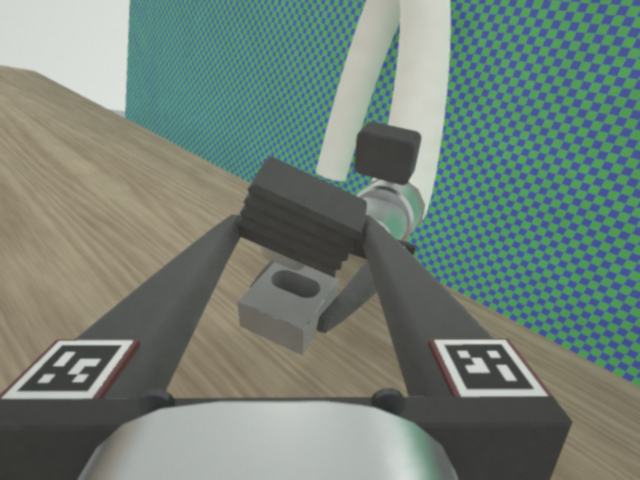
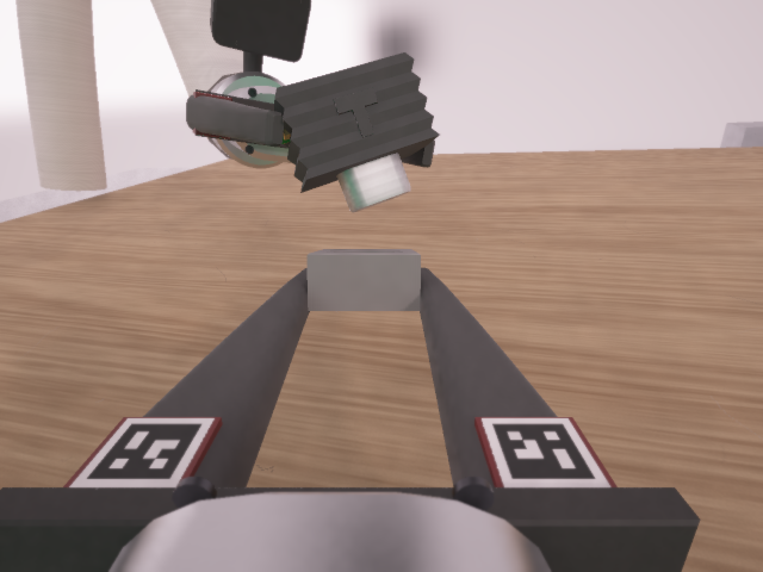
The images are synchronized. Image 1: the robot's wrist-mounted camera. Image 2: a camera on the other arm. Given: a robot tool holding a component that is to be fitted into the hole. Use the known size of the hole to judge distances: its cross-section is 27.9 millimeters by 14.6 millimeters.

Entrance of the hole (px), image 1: x=295, y=283
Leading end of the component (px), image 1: x=282, y=256
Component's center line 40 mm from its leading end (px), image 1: x=311, y=199
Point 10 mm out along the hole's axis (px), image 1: x=295, y=269
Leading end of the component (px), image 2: x=381, y=201
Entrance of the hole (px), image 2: x=364, y=251
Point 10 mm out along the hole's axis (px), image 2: x=364, y=223
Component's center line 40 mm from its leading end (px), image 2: x=341, y=94
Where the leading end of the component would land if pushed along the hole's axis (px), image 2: x=381, y=251
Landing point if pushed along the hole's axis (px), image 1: x=282, y=282
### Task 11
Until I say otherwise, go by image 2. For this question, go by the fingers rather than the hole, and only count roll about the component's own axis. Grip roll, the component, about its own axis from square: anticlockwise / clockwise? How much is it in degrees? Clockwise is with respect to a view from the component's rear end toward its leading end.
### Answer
Clockwise, 13°
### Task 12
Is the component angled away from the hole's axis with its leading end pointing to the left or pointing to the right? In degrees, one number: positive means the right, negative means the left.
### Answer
21
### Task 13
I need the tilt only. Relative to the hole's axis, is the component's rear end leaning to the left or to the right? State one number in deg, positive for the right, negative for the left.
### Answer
-21
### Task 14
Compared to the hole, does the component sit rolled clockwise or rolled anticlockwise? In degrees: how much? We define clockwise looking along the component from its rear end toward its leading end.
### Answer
Anticlockwise, 16°
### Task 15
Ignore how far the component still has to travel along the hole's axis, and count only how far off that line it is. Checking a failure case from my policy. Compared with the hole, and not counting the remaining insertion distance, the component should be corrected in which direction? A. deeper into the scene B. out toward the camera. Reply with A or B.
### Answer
B
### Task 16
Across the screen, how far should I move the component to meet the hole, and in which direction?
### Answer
6 mm to the left
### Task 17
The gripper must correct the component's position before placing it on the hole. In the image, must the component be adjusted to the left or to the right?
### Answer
To the left
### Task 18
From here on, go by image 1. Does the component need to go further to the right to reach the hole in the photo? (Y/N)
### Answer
Y
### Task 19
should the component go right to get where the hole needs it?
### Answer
yes
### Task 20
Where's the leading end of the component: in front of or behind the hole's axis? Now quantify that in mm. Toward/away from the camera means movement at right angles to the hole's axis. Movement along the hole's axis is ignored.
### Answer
0 mm
